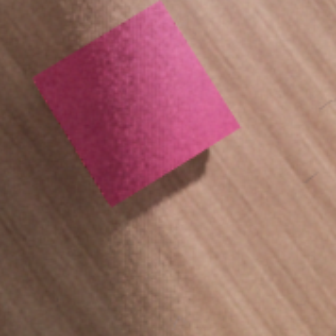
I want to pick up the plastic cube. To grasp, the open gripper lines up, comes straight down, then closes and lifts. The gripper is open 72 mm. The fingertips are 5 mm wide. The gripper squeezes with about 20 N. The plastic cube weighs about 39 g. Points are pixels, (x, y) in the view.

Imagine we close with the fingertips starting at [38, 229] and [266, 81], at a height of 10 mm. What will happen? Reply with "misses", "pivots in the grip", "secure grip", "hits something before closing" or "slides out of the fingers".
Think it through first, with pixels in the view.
Way in: clear.
The fingers overlap it by 25 mm from their tips.
Width at the pads: 34 mm
Once gripped, the pads press on it head-on.
Weight: about 39 g
Center of mass: [130, 108], 13 mm horizontally from the middle of where it's gripped
The pads can hold that.
Answer: secure grip
